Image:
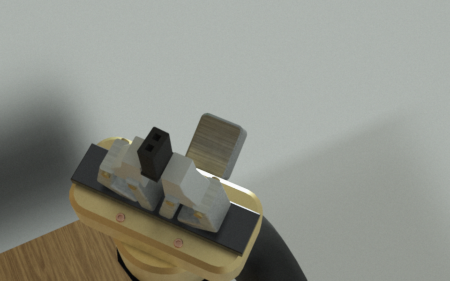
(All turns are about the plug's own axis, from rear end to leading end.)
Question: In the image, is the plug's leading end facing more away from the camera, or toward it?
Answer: Toward
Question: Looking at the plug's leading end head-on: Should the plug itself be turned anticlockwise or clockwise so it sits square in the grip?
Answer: Anticlockwise
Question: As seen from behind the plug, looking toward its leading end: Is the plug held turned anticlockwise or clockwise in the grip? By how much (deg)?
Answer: 4° anticlockwise
